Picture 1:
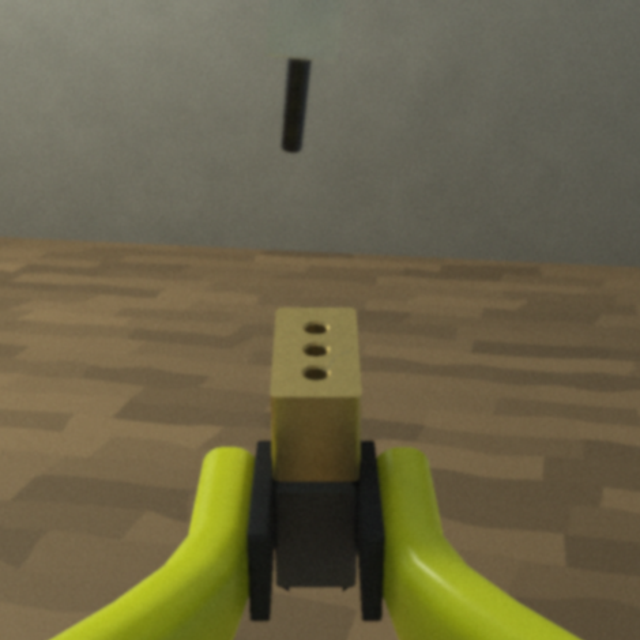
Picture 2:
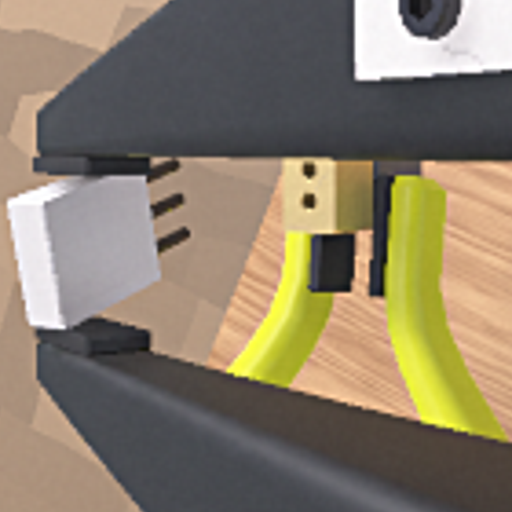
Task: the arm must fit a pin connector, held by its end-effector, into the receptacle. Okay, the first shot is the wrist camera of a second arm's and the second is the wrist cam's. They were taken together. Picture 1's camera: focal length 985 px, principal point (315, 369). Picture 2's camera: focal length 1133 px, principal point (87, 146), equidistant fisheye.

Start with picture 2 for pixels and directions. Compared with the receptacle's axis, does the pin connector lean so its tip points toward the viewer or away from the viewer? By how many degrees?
5 degrees away
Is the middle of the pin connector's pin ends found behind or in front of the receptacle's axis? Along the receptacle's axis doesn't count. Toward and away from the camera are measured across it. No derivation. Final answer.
Behind
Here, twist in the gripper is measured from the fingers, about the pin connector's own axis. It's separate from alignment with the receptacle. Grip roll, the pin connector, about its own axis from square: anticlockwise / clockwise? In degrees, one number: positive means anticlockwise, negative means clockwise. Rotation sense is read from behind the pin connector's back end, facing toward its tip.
+1
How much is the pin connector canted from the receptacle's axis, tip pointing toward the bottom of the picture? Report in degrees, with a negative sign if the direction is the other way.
-14
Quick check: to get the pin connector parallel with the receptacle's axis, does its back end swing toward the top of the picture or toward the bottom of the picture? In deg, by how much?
14 degrees up
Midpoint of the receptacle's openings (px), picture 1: (315, 349)
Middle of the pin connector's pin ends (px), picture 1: (293, 118)
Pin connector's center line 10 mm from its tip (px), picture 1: (302, 21)
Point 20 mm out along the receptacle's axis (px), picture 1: (315, 186)
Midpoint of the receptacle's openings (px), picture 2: (308, 170)
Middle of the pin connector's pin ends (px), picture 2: (179, 199)
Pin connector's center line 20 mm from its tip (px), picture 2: (91, 240)
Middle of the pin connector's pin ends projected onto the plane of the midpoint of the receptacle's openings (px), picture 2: (297, 192)
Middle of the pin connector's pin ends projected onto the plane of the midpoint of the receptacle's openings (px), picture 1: (296, 365)
